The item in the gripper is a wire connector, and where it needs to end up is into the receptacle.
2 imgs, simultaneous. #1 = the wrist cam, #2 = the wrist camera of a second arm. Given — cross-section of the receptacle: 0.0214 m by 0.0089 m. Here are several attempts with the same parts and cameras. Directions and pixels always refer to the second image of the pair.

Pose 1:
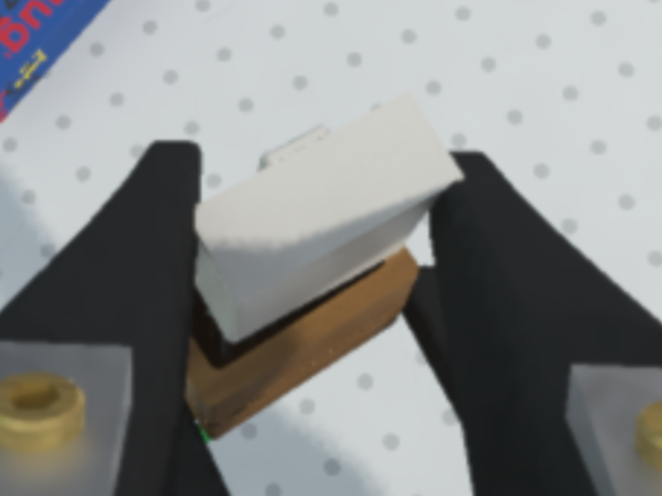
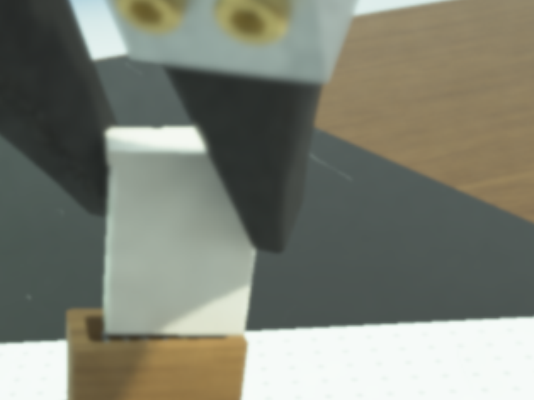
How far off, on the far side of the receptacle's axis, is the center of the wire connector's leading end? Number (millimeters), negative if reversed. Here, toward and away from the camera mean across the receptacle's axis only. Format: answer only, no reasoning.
+1.3

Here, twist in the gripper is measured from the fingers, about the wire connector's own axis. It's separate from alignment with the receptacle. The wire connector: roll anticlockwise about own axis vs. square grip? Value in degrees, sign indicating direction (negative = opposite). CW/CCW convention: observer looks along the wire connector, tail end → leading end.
+32

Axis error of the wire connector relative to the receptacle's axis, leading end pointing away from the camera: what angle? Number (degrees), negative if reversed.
+4

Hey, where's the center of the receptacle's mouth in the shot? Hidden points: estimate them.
(155, 326)

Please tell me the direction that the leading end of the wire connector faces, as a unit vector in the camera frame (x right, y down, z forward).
[-0.03, 0.84, 0.54]

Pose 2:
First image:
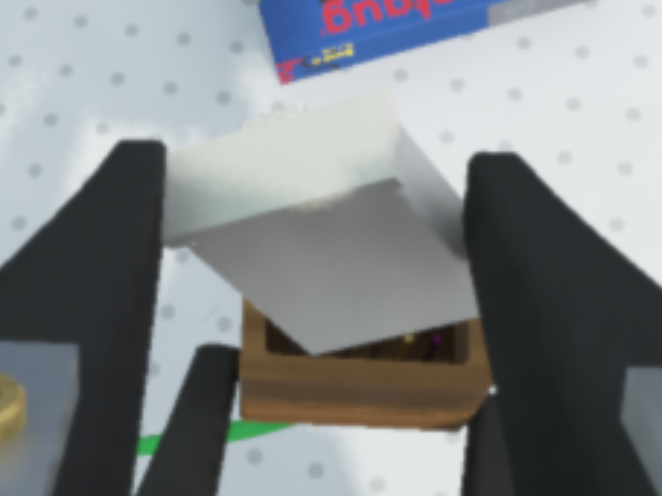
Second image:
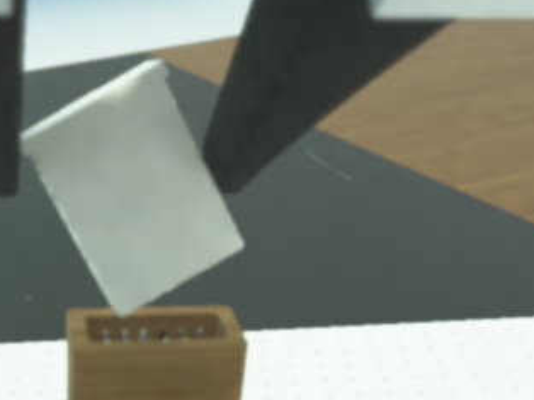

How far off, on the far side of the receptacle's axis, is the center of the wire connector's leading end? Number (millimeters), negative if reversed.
+0.7

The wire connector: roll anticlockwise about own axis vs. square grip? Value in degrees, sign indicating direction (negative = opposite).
+3

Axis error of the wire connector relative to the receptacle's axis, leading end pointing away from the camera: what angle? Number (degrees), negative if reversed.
-3

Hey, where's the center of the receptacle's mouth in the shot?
(155, 326)

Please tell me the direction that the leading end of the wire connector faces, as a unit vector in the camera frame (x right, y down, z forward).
[0.47, 0.82, 0.34]

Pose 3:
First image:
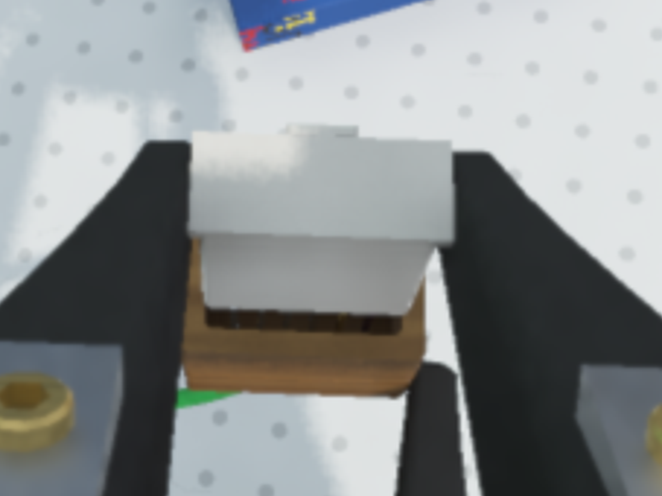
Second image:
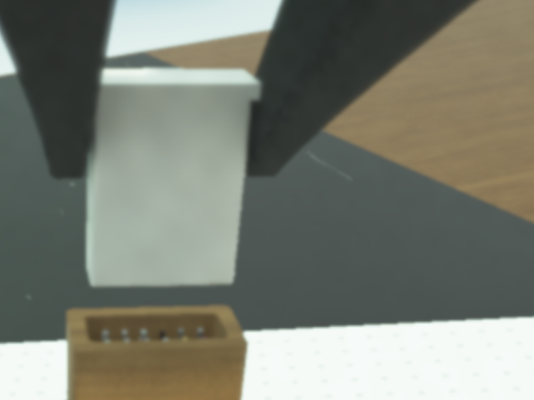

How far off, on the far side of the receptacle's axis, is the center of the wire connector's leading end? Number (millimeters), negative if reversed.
0.0

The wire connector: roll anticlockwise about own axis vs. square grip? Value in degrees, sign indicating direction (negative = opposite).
0

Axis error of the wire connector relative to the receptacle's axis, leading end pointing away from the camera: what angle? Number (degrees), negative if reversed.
0

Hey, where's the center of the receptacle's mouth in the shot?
(155, 326)

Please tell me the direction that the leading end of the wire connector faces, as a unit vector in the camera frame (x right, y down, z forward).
[-0.02, 0.88, 0.47]

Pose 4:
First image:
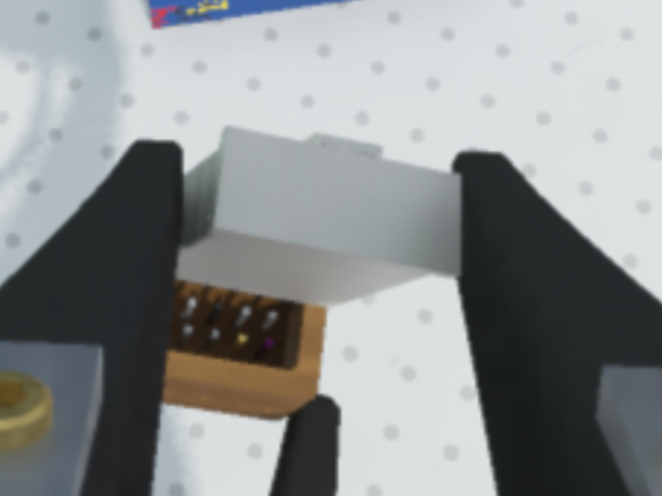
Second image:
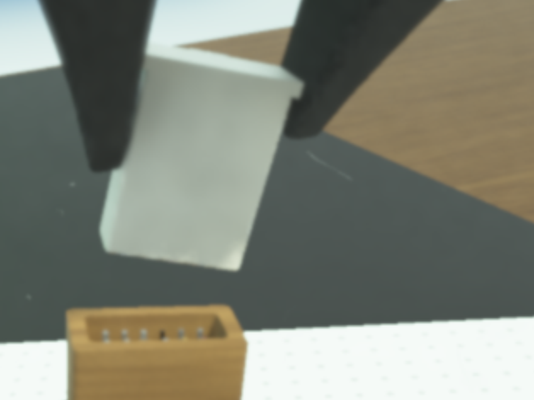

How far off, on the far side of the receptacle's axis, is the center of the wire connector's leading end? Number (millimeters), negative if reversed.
+5.6

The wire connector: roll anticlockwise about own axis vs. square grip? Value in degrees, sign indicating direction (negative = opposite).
-6

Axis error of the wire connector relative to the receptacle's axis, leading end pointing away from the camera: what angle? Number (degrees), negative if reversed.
0

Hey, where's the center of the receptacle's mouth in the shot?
(155, 326)

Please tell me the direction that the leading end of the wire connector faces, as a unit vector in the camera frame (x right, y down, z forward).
[-0.20, 0.85, 0.48]

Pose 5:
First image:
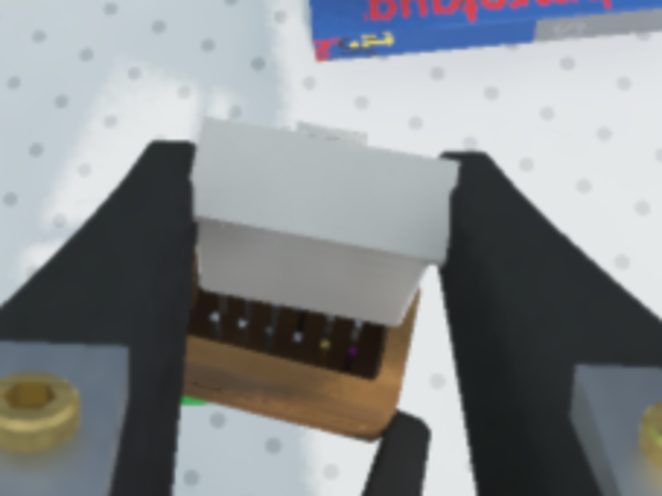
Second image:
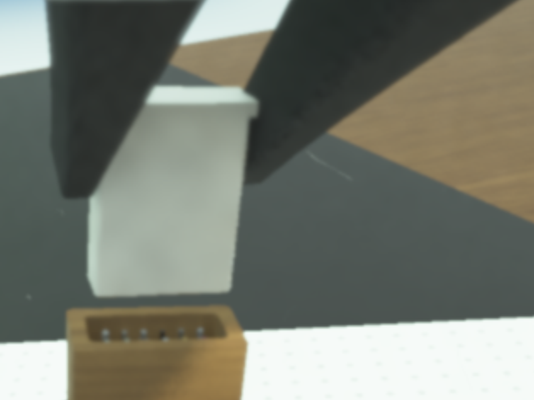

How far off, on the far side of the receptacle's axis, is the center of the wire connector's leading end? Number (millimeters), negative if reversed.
+4.2

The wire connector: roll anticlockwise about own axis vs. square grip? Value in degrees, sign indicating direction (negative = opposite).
-9

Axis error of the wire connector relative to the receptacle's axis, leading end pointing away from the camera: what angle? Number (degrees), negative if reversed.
0

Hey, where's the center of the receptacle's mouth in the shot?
(155, 326)

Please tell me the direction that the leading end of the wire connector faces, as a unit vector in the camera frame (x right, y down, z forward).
[-0.03, 0.88, 0.48]

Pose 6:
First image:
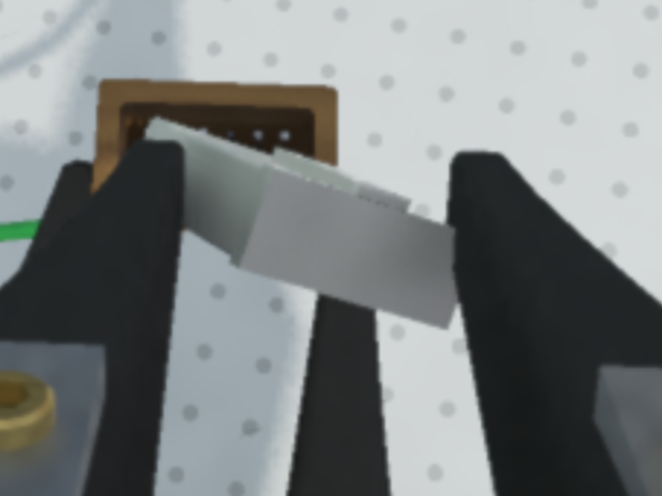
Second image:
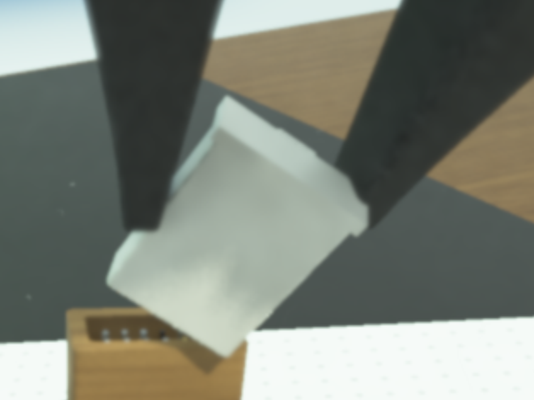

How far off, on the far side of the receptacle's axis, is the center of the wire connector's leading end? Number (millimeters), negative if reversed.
-4.8

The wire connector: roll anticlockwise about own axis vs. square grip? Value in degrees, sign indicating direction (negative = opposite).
-20

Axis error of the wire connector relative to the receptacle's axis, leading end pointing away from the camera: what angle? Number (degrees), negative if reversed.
+15

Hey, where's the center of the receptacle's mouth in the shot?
(155, 326)

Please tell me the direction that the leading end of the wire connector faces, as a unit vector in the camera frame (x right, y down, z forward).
[-0.49, 0.60, 0.63]
